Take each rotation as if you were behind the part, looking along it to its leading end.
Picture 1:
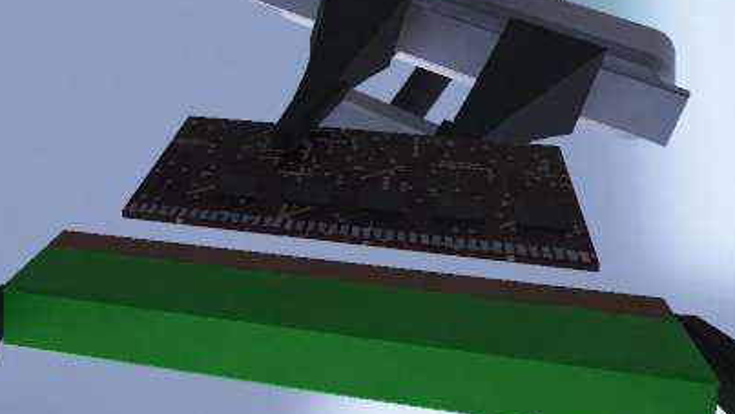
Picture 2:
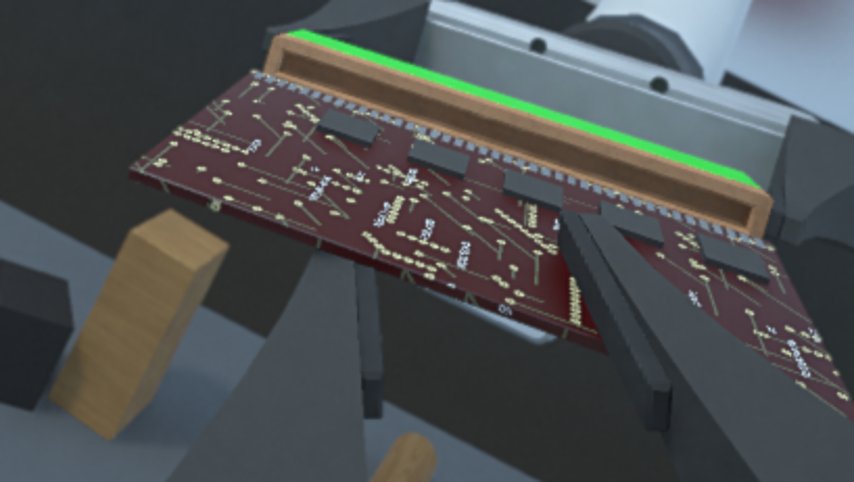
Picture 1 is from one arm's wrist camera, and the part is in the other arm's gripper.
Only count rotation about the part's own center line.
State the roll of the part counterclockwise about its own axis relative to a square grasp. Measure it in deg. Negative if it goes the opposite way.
-14
